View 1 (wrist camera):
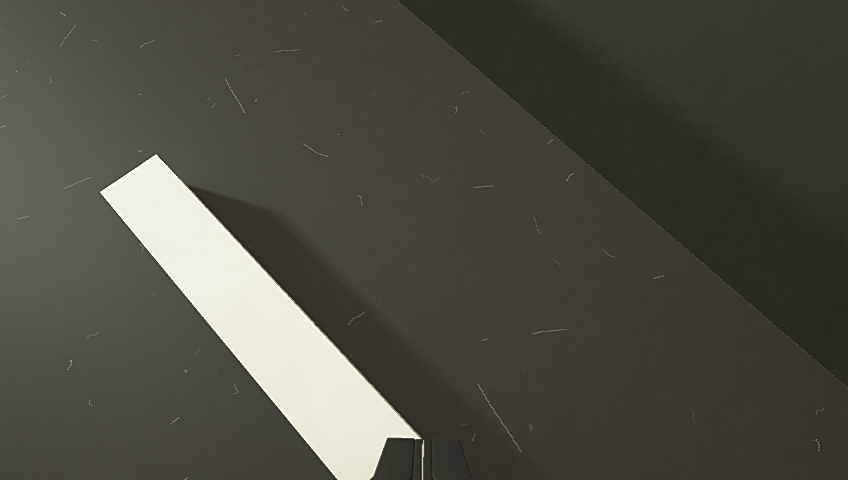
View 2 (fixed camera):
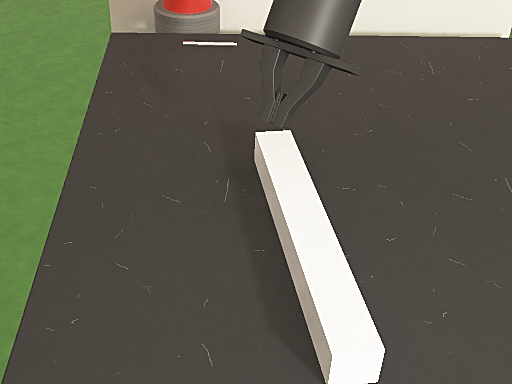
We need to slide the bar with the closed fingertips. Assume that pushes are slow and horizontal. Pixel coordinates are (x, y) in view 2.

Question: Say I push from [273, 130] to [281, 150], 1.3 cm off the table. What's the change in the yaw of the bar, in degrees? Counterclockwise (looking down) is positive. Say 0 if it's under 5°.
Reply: 0
